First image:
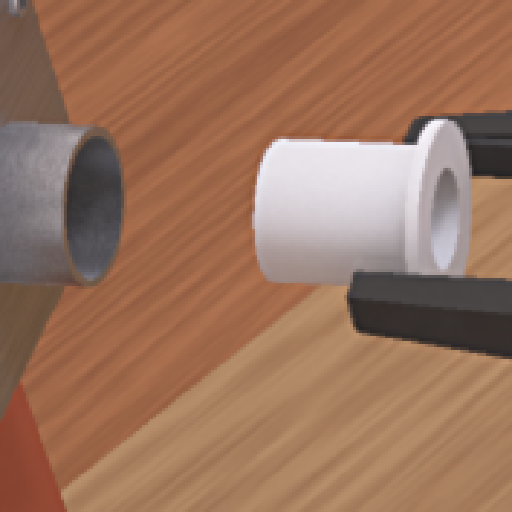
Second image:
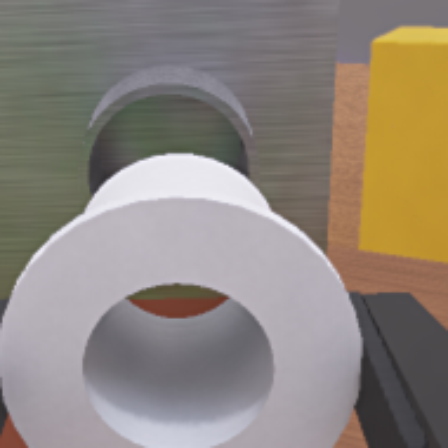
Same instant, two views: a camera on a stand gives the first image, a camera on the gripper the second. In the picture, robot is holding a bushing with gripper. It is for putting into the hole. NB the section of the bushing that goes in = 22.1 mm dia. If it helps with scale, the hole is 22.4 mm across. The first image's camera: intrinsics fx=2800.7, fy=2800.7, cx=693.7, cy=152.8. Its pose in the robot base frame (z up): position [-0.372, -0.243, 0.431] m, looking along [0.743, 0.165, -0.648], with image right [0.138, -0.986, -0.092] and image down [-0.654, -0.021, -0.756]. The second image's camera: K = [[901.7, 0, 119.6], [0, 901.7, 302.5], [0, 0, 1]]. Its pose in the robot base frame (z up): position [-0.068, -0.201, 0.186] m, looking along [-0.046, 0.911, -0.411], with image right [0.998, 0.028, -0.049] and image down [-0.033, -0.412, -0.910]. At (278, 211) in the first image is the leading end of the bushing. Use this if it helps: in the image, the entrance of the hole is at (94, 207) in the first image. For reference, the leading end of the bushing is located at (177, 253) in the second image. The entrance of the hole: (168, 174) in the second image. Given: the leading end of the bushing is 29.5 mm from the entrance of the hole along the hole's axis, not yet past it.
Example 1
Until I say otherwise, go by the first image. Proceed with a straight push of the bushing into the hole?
Not yet. Shift the bushing 0.7 mm toward the bottom of the picture and 1.0 mm to the near side. Then slide it straight in.
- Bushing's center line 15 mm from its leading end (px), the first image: (371, 215)
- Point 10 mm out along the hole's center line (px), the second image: (167, 197)
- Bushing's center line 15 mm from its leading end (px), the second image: (177, 311)
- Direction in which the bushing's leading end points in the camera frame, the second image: [0.06, -0.41, 0.91]
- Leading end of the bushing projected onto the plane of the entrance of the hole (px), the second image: (176, 176)
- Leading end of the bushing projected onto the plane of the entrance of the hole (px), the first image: (97, 202)
